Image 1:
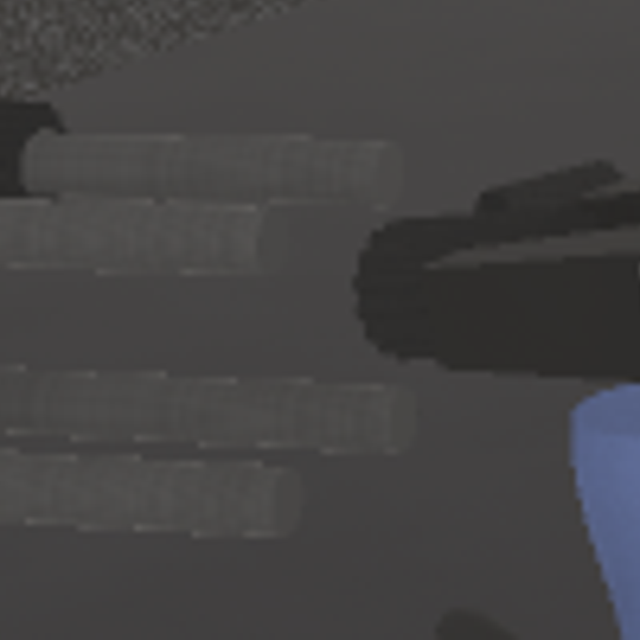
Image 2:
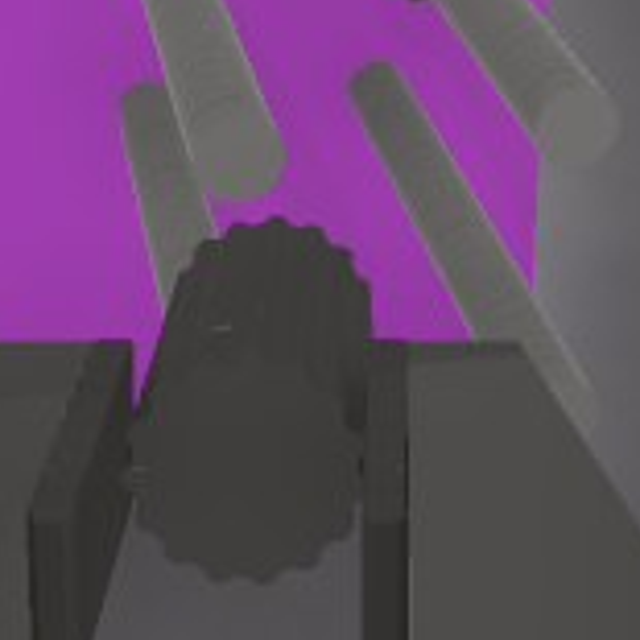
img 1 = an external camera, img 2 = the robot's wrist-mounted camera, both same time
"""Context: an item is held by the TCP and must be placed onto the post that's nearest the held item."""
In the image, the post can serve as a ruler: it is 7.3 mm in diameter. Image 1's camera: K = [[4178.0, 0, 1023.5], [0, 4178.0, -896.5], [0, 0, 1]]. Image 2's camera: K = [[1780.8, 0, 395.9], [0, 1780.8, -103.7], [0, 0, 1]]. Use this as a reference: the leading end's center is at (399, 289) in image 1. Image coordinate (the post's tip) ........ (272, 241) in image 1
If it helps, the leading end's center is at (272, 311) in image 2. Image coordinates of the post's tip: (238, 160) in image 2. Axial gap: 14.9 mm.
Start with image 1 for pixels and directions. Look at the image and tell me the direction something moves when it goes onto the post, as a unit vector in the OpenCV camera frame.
[-0.95, 0.05, 0.30]

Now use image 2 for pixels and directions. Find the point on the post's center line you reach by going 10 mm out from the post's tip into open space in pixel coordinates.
(260, 221)

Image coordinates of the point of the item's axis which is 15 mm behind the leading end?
(256, 404)

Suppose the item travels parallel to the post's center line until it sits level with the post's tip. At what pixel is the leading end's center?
(239, 212)

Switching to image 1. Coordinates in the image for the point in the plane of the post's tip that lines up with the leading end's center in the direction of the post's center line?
(275, 284)

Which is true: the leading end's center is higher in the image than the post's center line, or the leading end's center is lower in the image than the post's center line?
Lower

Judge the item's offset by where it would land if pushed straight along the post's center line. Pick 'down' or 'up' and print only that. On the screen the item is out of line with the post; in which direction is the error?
down

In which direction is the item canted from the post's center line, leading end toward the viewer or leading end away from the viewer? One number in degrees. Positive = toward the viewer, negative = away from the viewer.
-16

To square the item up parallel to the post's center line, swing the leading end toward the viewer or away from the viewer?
Toward

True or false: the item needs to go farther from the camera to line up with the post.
False
